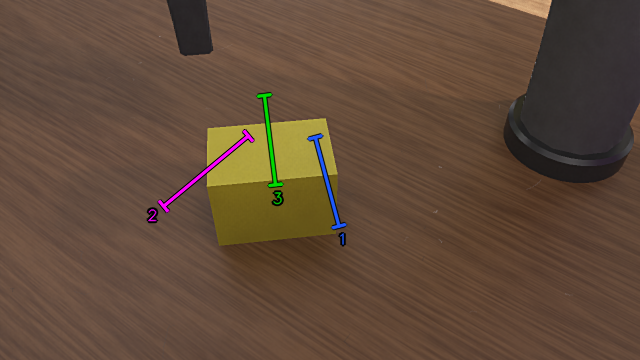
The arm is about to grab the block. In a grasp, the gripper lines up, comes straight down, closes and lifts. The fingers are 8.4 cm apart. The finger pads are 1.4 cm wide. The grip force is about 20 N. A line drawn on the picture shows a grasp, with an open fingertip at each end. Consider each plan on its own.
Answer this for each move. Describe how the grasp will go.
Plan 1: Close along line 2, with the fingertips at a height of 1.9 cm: It slips out as the fingers close.
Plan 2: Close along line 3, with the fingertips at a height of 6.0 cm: The fingers miss it, and close on air.
